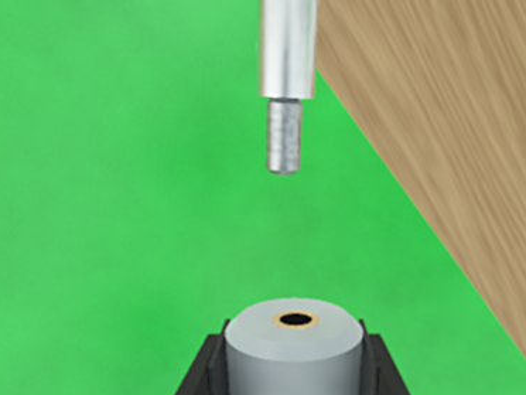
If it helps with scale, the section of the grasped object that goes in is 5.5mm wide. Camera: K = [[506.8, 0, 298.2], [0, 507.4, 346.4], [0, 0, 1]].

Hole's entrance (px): (295, 319)
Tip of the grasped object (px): (282, 173)
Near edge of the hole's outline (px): (295, 326)
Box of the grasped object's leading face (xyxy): [270, 171, 294, 175]
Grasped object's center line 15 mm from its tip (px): (285, 66)
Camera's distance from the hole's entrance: 9.0 cm
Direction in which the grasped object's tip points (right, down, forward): [-0.05, 0.89, 0.45]
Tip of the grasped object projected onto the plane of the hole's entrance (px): (284, 314)
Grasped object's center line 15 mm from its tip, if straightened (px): (280, 66)
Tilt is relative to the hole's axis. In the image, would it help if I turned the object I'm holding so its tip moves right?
Yes
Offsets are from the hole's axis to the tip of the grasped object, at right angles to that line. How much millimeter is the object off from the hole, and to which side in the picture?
2.0 mm to the left
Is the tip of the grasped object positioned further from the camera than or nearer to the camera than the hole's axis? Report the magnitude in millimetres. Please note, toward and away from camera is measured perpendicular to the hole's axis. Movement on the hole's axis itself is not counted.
Further, 2.4 mm
